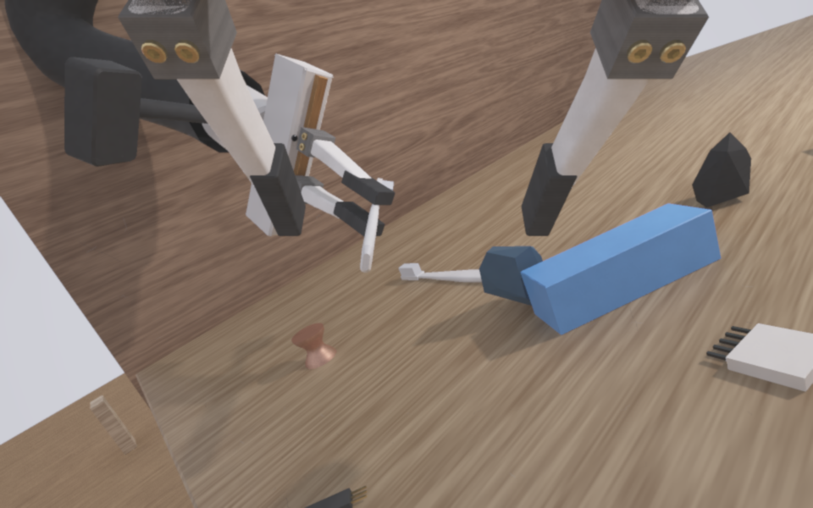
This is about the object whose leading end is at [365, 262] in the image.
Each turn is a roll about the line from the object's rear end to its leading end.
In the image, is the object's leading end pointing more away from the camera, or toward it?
Toward
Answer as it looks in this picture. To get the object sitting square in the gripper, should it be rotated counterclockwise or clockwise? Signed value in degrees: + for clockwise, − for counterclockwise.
+10
